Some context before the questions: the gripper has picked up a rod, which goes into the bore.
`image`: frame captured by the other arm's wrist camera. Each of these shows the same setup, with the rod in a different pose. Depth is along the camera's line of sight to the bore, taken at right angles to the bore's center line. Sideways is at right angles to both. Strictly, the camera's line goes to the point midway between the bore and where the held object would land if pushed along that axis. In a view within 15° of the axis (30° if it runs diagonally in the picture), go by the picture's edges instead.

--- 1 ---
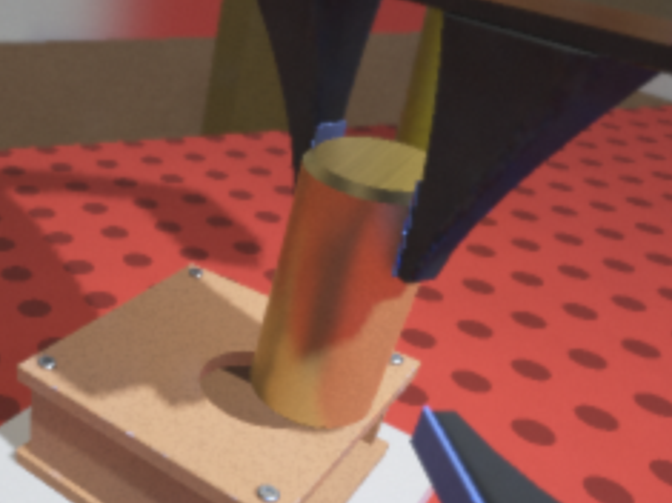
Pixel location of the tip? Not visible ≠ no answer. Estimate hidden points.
[308, 391]

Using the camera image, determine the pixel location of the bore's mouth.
[261, 387]

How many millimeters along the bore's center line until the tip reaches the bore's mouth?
3.0 mm

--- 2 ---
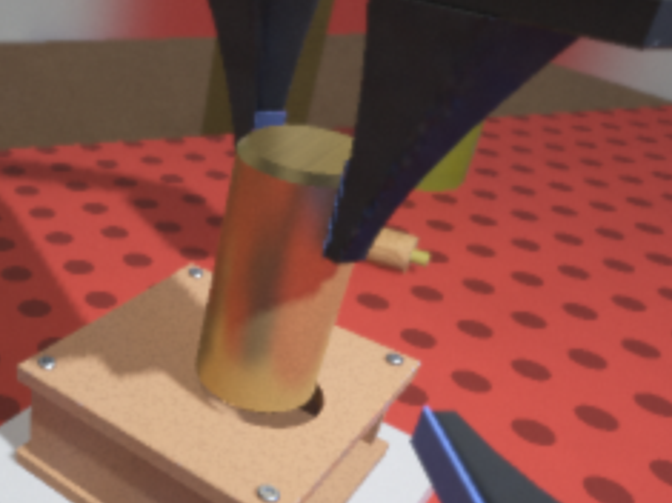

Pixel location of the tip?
[252, 378]

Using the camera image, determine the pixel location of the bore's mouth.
[261, 387]

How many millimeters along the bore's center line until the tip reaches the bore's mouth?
3.4 mm

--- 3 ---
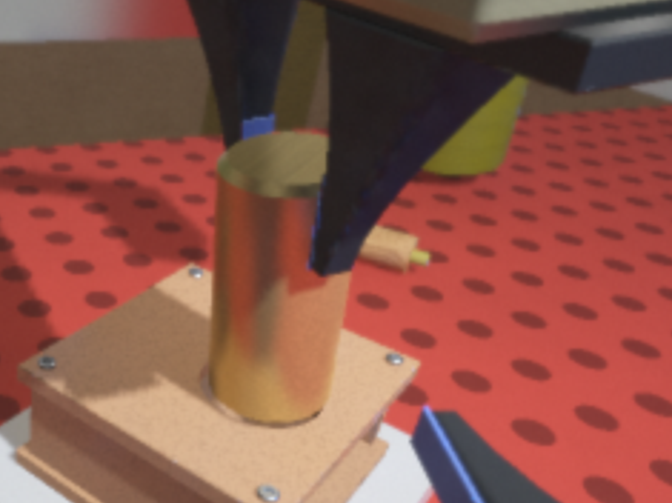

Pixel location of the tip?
[268, 386]

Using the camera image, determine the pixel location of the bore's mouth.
[261, 387]

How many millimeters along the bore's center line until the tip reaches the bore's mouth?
3.1 mm

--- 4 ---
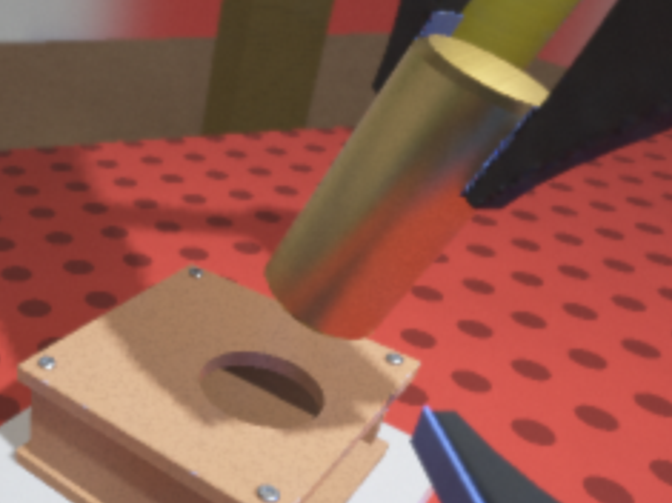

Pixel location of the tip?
[316, 300]

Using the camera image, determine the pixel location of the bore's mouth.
[261, 387]

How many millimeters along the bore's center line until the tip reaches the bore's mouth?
25.1 mm

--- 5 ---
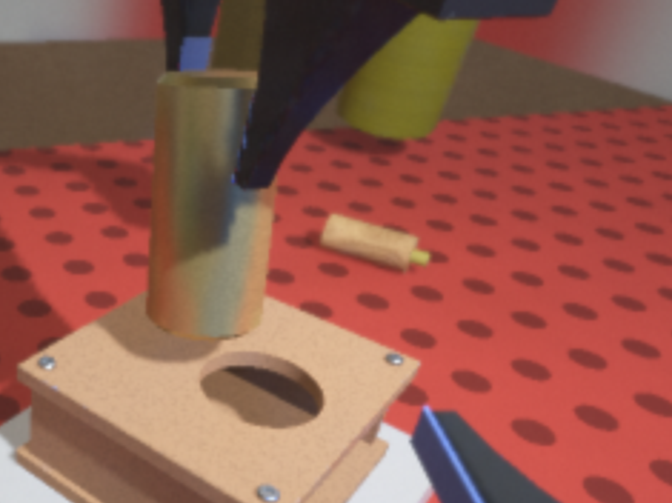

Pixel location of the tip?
[202, 321]

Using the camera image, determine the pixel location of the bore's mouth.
[261, 387]

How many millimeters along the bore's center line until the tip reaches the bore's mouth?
11.8 mm
